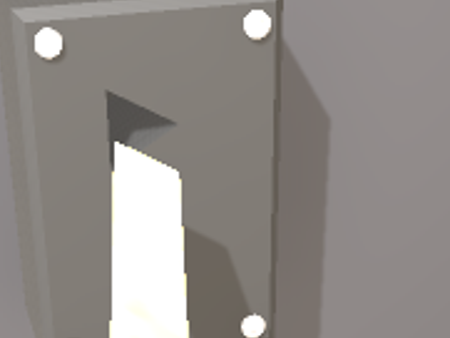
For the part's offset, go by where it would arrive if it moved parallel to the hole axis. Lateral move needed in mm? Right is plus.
3.1 mm
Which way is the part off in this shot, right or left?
It's off to the left.
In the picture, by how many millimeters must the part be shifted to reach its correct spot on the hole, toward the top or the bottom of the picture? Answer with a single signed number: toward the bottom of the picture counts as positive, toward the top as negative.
-1.1 mm
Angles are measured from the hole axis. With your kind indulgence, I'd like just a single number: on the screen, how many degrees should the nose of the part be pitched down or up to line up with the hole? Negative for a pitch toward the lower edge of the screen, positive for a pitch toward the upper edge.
-12.9°
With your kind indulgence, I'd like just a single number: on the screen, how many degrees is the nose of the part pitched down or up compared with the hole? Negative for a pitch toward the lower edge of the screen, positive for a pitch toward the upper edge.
+12.9°
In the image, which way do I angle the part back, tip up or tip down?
Tip down
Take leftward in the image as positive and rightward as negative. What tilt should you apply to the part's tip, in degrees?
12.2°
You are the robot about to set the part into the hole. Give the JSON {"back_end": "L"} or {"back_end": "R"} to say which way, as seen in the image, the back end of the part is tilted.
{"back_end": "L"}
